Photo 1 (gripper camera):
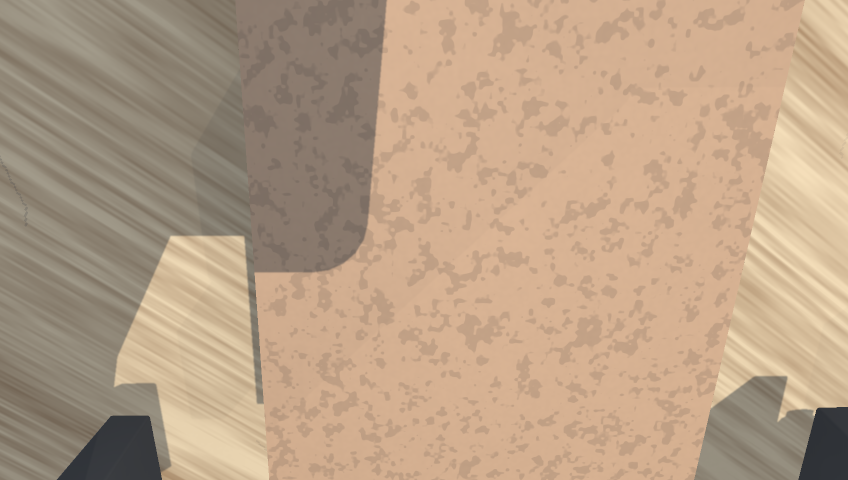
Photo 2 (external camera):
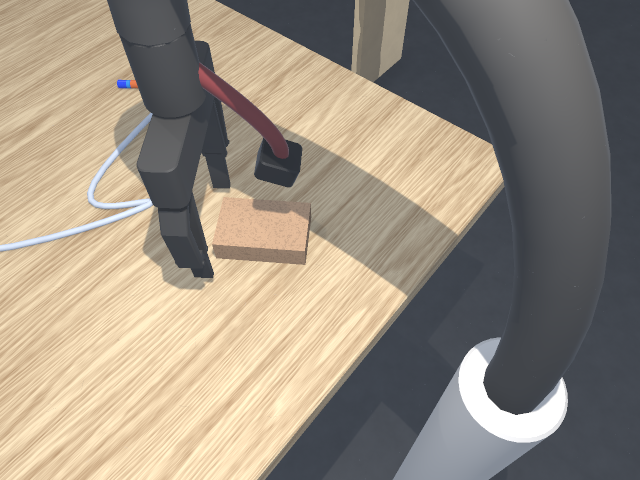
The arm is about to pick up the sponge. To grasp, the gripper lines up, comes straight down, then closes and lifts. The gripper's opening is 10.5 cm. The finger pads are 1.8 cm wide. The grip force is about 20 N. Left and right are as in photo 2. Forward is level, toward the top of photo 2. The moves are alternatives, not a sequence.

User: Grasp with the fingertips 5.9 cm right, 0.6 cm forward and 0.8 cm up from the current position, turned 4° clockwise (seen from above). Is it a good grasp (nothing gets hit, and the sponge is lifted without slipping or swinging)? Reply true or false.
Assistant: true

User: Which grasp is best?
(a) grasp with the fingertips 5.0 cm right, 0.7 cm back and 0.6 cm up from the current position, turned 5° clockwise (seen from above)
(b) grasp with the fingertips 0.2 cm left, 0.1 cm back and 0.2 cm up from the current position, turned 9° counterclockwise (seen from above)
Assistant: (a)

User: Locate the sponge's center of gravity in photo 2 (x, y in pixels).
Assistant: (263, 230)

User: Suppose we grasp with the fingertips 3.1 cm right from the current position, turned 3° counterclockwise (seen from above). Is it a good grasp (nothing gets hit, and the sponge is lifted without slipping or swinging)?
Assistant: Yes

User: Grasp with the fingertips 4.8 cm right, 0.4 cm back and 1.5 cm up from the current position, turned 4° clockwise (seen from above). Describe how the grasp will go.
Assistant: The fingers miss it, and close on air.

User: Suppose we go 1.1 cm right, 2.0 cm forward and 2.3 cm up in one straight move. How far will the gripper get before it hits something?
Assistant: All the way

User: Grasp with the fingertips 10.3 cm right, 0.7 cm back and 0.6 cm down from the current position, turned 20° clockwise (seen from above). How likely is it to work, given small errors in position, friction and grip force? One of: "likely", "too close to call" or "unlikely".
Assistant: unlikely

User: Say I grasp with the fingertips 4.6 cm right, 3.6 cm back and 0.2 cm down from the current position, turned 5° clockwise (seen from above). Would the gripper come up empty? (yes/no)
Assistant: yes

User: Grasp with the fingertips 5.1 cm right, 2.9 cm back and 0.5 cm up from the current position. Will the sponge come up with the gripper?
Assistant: No.

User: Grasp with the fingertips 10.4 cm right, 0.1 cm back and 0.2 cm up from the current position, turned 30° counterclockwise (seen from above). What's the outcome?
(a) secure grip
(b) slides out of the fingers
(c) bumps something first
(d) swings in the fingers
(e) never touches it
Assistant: b
